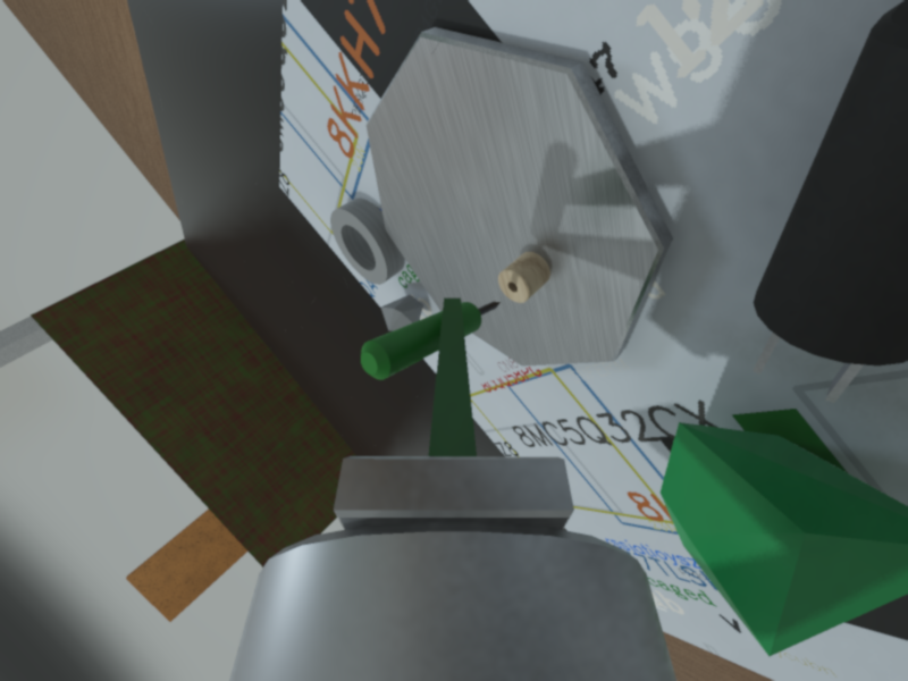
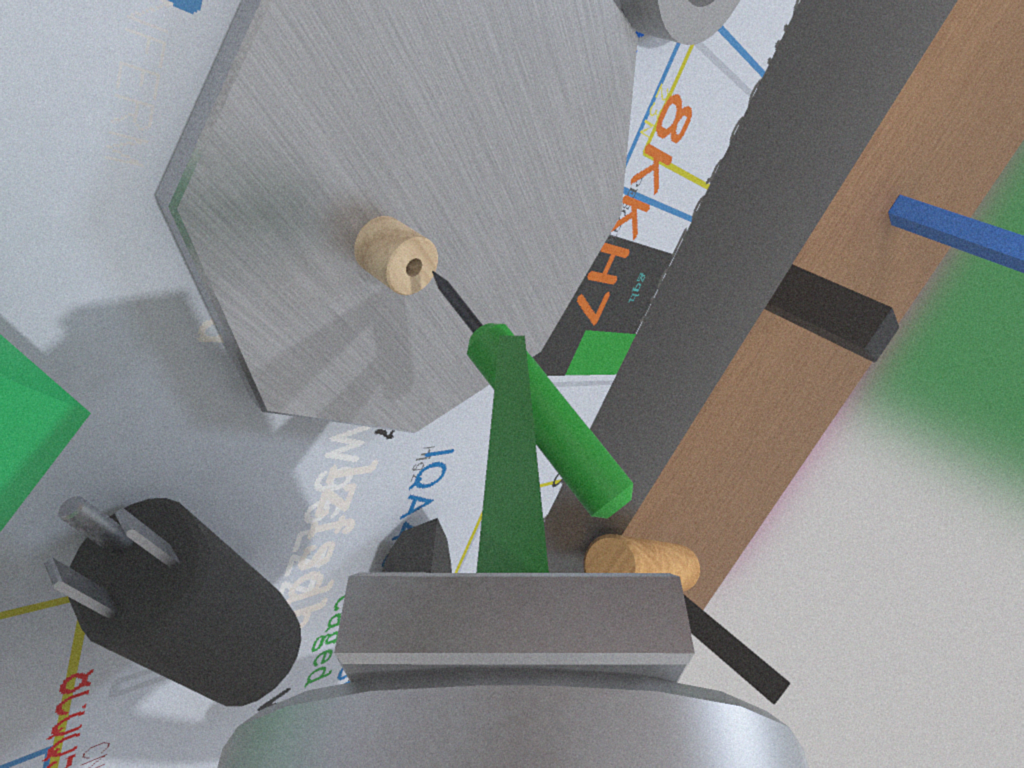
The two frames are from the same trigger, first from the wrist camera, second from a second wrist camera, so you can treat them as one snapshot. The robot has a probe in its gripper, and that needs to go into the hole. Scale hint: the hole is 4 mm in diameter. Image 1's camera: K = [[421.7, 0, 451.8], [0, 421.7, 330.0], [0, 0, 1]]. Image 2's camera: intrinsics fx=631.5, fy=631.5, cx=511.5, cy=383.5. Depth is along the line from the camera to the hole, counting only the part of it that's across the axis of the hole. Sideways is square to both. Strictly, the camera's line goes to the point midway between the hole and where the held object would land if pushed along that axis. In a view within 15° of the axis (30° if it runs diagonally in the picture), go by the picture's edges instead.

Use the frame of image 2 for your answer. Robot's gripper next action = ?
Tilt the probe's back end 16.5° up in the image and 17.6° towards the camera, pivoting on its tip. Move the probe 1 mm down in the image and 2 mm away from the camera. Then push it straight in.
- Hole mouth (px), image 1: (512, 287)
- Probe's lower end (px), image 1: (499, 302)
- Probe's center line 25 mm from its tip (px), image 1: (454, 323)
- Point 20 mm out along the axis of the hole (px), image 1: (473, 322)
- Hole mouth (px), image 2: (414, 267)
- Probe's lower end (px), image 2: (432, 271)
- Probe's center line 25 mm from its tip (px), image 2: (509, 368)
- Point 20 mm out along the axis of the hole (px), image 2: (477, 310)
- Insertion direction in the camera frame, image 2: [-0.67, -0.50, 0.55]
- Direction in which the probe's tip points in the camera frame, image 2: [-0.60, -0.77, 0.24]
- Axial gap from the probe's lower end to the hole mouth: 6 mm
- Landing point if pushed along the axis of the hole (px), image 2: (413, 258)
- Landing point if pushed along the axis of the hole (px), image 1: (512, 291)

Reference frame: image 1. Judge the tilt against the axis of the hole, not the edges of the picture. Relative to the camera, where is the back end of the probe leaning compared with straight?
Toward the camera
